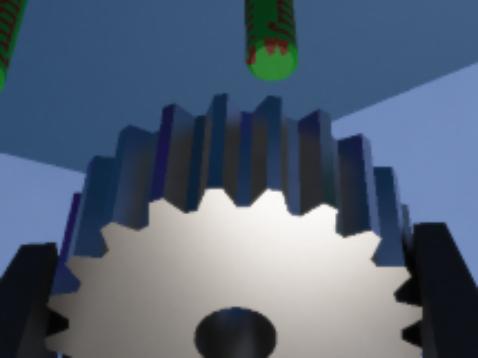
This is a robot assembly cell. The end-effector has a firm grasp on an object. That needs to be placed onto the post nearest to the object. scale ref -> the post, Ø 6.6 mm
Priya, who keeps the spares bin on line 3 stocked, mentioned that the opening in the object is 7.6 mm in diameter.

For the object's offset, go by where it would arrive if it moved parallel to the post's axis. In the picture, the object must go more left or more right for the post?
More right
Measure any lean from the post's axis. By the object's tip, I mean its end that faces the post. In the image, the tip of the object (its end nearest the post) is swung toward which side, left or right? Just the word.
right
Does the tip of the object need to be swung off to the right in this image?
No.
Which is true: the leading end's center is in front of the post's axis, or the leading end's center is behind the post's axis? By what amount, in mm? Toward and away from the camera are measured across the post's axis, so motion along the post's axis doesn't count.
1.2 mm in front
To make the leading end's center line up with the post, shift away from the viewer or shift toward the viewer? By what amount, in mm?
1.2 mm away
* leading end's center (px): (240, 233)
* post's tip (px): (272, 62)
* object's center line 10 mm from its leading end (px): (236, 309)
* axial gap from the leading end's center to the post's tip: 30.5 mm
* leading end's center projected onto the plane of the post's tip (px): (237, 56)
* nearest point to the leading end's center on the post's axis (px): (282, 240)
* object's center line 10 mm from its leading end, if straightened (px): (241, 310)
